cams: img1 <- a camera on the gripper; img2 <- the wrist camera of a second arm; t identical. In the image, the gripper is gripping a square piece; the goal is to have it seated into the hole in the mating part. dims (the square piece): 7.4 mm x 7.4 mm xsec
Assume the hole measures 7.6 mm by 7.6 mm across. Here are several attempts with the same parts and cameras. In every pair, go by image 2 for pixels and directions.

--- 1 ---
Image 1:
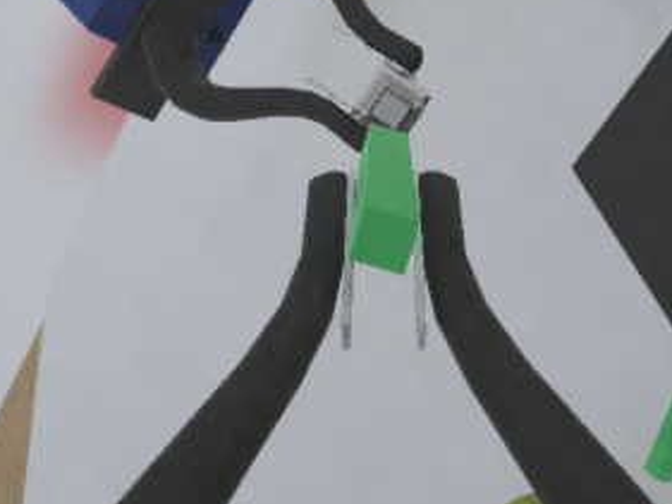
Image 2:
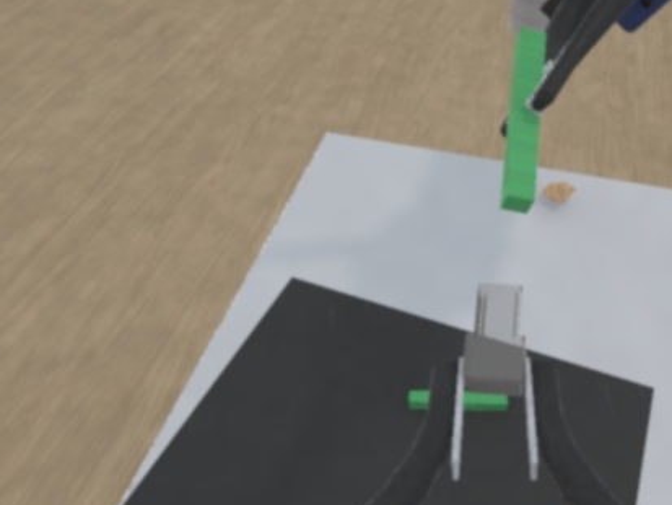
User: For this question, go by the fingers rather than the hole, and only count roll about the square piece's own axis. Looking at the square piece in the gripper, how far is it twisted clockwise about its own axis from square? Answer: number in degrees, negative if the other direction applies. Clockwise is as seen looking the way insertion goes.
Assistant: 17

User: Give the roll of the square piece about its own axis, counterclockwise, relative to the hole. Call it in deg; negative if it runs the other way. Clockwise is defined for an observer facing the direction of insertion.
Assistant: 18

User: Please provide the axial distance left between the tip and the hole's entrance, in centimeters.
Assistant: 2.43 cm

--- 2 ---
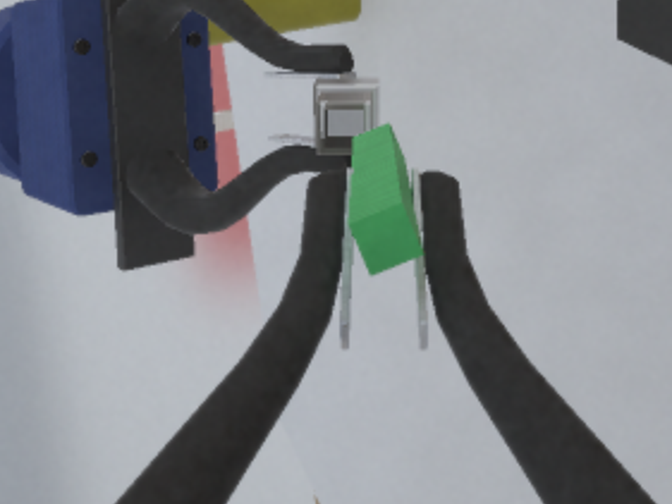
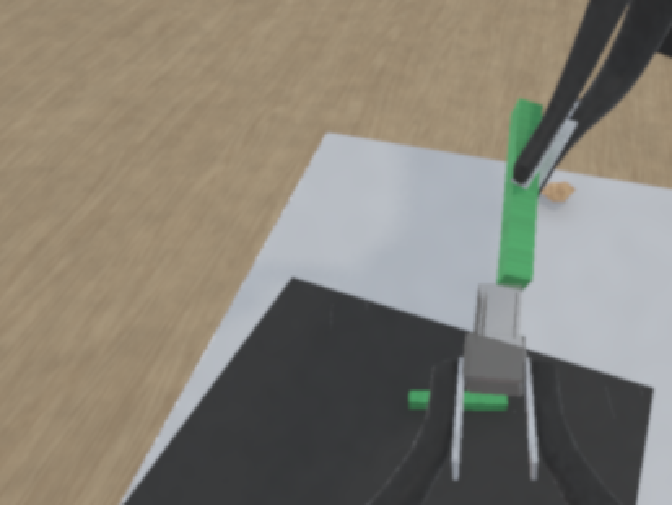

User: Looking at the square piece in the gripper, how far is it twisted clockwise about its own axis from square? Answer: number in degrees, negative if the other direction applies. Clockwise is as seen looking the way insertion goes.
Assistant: -22

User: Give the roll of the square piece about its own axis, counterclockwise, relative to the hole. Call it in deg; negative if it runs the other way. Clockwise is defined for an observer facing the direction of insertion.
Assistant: 22

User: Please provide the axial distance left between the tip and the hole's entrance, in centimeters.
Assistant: 0.55 cm

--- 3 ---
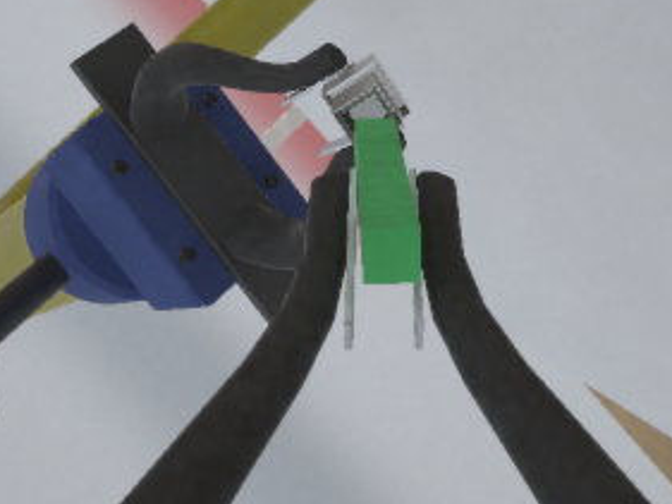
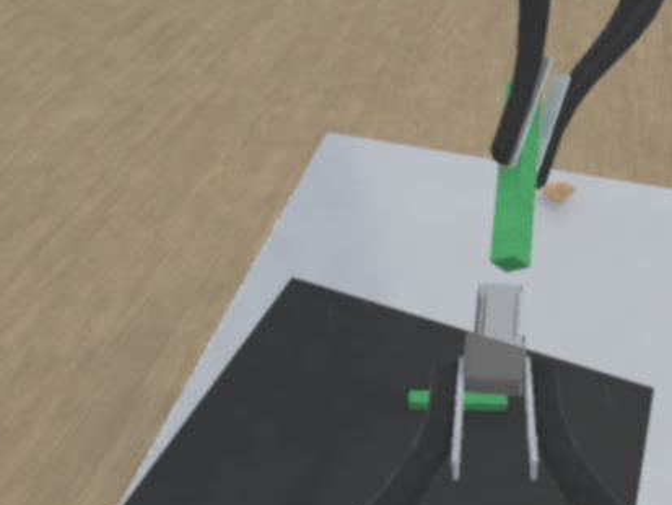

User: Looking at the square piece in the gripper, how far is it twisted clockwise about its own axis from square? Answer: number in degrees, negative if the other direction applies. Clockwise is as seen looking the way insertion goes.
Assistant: 0

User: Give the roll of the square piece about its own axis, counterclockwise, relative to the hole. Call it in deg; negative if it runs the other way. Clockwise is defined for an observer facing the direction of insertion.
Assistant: -33

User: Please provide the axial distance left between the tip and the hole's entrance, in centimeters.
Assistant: 0.75 cm
